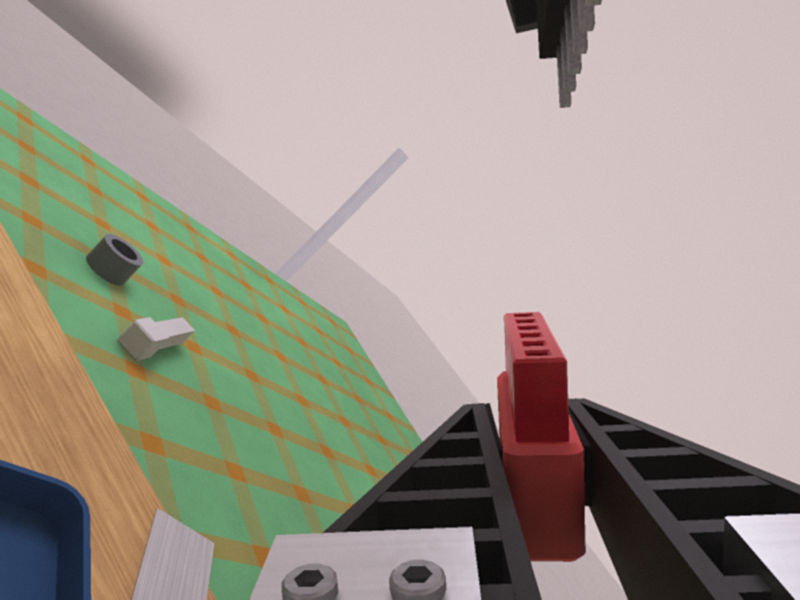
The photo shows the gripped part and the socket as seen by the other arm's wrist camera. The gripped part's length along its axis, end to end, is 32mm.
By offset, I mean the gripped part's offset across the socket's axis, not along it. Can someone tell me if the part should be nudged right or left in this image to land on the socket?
It should be nudged left.

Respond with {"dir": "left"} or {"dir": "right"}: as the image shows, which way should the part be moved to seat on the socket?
{"dir": "left"}

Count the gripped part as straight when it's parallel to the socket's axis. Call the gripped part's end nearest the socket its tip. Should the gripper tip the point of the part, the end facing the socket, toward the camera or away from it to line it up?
Away from it

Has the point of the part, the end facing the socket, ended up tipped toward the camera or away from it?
Toward the camera

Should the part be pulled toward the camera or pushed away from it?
pushed

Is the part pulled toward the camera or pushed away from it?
pulled

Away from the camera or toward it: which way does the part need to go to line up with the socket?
away
